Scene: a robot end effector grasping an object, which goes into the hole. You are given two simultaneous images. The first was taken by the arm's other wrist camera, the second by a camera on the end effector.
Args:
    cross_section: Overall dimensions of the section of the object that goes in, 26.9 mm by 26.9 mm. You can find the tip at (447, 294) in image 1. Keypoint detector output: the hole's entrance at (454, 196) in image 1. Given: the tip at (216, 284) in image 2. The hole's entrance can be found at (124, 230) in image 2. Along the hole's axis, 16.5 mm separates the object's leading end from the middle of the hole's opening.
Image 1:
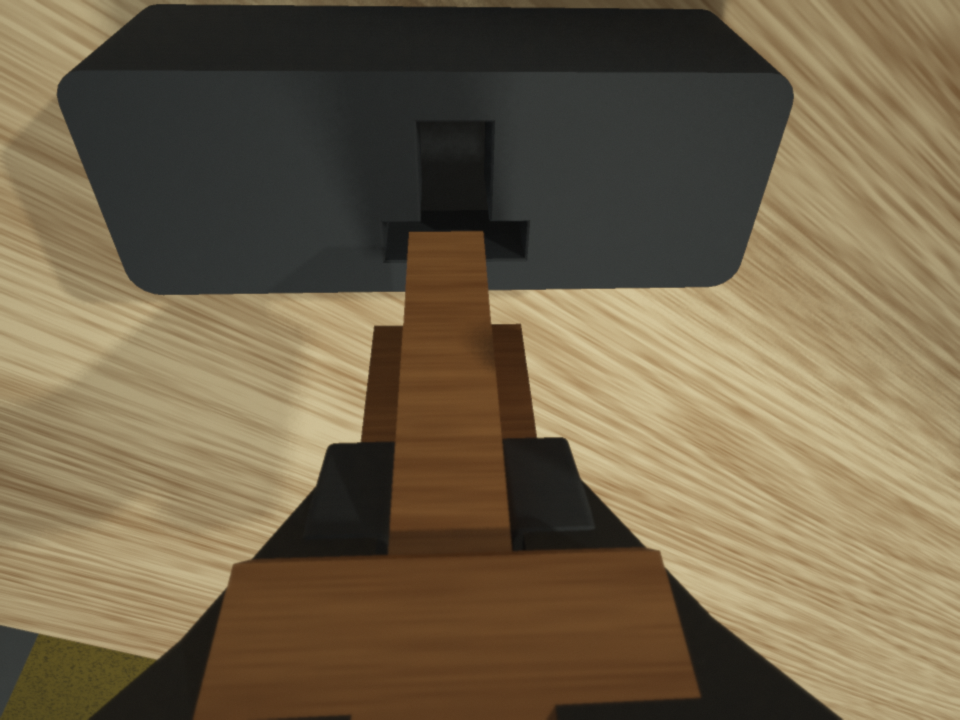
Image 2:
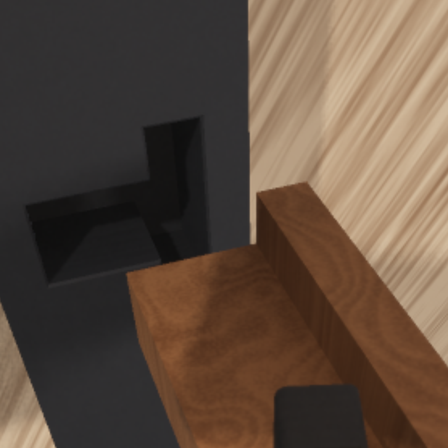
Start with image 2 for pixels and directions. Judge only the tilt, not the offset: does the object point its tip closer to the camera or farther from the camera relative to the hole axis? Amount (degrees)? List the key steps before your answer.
If it were straight, the object would be seen about 37° from end-on
It's seen about 38° from end-on
Its rear end leans 38 - 37 = 1° farther from the camera, so its tip points closer to the camera
Answer: Closer, 1°
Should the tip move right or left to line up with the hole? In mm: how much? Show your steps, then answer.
Tip at (216, 284), hole at (124, 230)
Gap along the axis ≈ 16.5 mm
Pushed straight in, it lands at (186, 227)
Its miss has a component of 57.5 px right
Scale that way ≈ 6.14 px/mm
Offset = 57.5 / 6.14 = 9.4 mm
Answer: Left, 9.4 mm
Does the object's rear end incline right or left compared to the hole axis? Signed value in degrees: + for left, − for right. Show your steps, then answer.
Tip at (216, 284)
20 mm back along its center line: (261, 369)
If it were straight, that would be at (260, 368)
The difference has a component of 0.8 px right
At about 7.39 px/mm, that's 0.8 / 7.39 = 0.1 mm
Its rear end leans asin(0.1 / 20) = 0° that way
Answer: 0
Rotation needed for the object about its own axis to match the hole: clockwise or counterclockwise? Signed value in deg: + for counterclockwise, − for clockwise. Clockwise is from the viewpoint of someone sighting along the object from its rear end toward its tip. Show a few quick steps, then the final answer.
Across its tip, its midline runs from (138, 303) to (290, 267)
Matched to the hole, that would run from (138, 303) to (290, 267)
So it's rolled about 0°
Answer: 0
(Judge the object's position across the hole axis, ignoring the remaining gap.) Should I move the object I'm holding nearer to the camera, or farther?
I should move it nearer.
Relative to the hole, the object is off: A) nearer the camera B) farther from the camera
B
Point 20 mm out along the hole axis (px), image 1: (457, 255)
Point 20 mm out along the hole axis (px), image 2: (155, 303)
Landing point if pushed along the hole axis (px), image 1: (446, 244)
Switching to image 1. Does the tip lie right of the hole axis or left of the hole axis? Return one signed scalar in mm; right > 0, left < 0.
-2.0
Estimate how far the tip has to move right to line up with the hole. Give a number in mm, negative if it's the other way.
2.0
